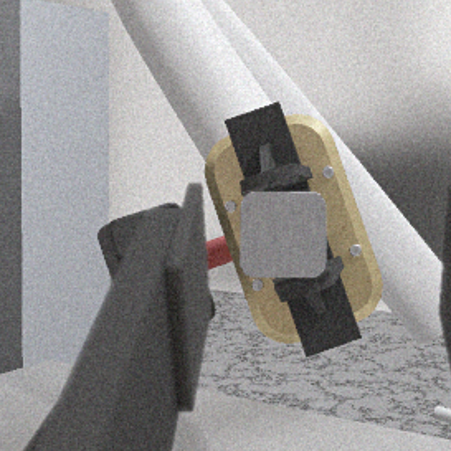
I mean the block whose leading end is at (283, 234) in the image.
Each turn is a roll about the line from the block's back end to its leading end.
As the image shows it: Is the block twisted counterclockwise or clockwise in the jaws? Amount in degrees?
20° clockwise

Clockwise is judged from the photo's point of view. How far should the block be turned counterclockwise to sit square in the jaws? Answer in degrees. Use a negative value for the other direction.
+20
